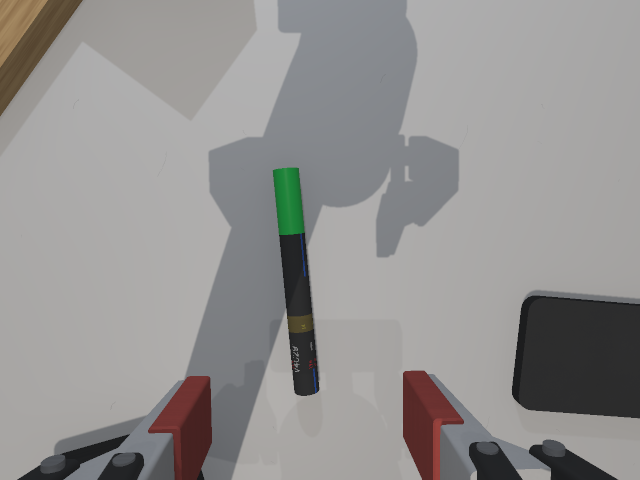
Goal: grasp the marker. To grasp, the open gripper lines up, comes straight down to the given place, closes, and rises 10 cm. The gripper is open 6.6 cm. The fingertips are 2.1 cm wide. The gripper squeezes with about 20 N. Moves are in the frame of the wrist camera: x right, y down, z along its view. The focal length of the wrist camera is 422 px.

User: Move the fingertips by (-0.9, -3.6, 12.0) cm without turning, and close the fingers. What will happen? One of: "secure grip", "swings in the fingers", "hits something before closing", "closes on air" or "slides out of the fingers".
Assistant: secure grip
